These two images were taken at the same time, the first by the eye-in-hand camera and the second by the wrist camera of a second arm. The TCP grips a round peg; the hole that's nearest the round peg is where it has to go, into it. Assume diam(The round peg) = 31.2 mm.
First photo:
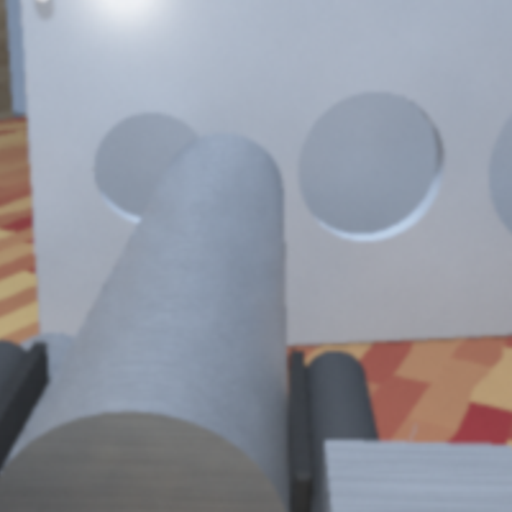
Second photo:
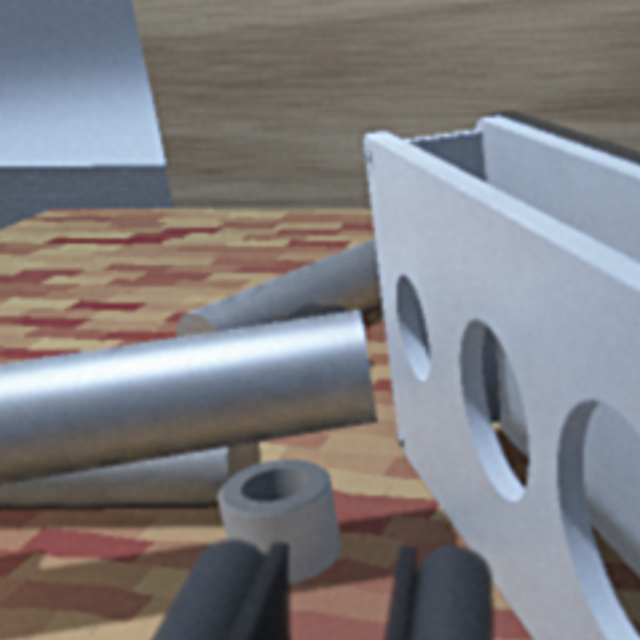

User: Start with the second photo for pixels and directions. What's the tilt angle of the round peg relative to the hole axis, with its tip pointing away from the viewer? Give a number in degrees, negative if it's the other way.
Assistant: -10

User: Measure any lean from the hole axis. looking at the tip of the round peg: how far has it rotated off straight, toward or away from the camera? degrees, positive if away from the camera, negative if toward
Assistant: -10°
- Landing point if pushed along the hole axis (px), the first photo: (216, 175)
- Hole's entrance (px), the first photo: (152, 169)
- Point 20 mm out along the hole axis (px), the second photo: (346, 340)
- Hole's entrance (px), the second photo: (412, 327)
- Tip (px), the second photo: (368, 366)
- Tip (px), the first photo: (224, 191)

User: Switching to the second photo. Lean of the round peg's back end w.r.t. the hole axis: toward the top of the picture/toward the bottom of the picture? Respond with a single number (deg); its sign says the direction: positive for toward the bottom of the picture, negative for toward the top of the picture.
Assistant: -3

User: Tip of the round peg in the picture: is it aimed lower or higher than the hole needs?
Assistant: lower
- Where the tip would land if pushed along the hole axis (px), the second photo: (432, 353)
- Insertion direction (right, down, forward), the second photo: [0.93, -0.21, 0.30]
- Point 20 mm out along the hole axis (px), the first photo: (155, 186)

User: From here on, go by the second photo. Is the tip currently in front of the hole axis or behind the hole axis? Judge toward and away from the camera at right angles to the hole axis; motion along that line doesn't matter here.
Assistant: In front

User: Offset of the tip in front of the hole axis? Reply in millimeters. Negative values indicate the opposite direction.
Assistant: 15.7
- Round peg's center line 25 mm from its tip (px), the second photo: (276, 381)
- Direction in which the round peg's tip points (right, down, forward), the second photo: [0.98, -0.16, 0.13]

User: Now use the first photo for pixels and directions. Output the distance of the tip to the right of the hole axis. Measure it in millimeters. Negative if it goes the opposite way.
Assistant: 17.7

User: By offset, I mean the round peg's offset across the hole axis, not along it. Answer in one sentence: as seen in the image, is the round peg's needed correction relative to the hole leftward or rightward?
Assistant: Its needed correction is leftward.
